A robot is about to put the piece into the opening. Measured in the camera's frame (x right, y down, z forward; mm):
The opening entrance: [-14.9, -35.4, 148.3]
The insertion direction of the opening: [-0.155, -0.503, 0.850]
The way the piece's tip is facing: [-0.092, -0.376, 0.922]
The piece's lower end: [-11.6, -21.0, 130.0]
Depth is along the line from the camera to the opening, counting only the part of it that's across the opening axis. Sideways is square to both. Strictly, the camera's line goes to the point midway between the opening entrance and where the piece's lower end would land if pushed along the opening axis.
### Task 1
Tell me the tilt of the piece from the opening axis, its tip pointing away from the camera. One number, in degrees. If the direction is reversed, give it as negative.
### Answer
8.9
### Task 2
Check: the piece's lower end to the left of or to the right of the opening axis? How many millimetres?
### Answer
Left, 0.8 mm
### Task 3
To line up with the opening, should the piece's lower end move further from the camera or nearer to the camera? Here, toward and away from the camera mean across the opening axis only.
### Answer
Nearer
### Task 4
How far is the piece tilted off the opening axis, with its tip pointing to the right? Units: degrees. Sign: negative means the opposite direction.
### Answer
2.2
